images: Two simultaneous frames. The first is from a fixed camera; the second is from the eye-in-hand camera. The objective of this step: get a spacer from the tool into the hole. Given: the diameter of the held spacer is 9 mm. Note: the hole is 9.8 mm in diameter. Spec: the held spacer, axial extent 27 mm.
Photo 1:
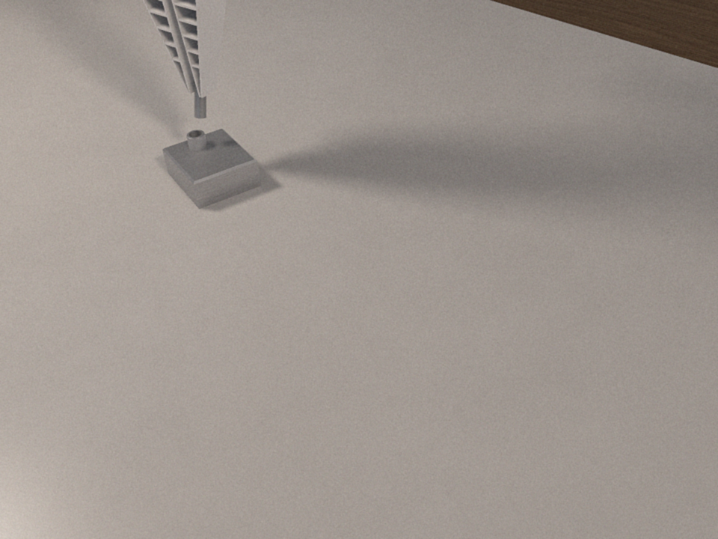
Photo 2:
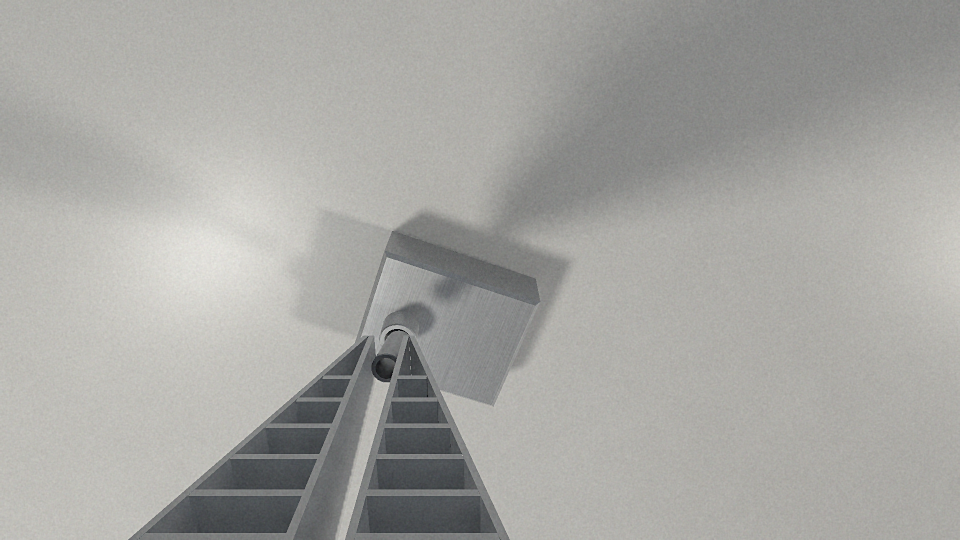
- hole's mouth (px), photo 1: x=195, y=134
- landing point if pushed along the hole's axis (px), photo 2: x=403, y=326
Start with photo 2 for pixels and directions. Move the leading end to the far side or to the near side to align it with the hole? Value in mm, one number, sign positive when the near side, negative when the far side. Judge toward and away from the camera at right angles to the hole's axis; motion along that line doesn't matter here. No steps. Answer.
-6.4
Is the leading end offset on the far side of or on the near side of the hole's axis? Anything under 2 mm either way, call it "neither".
near side
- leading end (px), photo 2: x=399, y=343
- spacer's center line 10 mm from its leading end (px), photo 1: x=200, y=103
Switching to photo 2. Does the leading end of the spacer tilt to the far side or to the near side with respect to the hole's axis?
far side
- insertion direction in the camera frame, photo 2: [0.00, -0.40, 0.92]
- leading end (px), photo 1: x=200, y=116
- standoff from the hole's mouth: 12.3 mm
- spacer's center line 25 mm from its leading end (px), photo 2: x=387, y=366
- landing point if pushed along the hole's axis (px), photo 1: x=203, y=131
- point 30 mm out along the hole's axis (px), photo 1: x=187, y=97
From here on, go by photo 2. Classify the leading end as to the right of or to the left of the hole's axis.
right
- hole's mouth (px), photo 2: x=397, y=340
